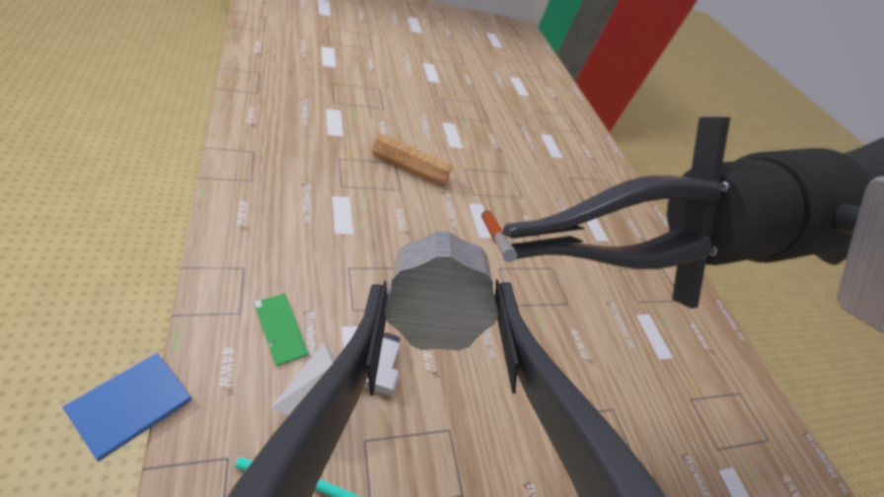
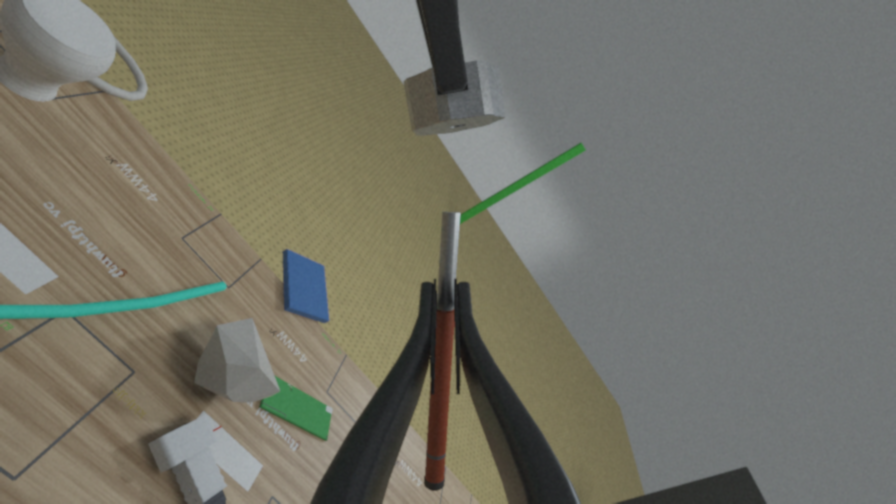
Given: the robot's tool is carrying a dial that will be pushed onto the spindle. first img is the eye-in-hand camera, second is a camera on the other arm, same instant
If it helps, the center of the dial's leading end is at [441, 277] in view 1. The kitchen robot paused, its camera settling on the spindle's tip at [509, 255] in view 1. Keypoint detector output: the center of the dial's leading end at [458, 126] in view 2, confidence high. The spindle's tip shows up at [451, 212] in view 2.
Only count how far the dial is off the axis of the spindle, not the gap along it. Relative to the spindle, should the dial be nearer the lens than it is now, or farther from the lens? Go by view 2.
Nearer

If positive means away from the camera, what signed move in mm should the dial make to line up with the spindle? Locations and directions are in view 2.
-27.3 mm

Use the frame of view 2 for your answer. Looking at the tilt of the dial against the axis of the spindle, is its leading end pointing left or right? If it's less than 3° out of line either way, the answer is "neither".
right

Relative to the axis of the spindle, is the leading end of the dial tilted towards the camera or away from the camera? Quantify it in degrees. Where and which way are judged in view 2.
0°

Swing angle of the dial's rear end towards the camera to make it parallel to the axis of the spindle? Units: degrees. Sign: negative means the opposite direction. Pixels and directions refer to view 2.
0

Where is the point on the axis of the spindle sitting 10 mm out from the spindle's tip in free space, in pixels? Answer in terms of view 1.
[513, 262]

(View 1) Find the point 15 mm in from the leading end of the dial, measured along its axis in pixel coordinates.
[441, 303]

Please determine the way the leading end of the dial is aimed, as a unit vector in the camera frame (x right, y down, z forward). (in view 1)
[0.00, -0.46, 0.89]

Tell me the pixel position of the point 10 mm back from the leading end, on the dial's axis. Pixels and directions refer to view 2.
[453, 97]

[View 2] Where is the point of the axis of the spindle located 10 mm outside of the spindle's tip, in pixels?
[453, 179]

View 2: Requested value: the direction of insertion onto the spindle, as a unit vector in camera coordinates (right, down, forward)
[-0.06, 0.99, 0.14]

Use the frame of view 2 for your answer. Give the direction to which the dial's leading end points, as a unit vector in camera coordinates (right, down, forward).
[0.16, 0.98, 0.14]

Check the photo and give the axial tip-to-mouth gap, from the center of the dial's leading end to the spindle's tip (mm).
29.9 mm

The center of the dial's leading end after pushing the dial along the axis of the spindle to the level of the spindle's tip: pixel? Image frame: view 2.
[453, 209]

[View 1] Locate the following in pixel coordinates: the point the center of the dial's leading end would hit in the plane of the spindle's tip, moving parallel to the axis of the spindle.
[441, 254]
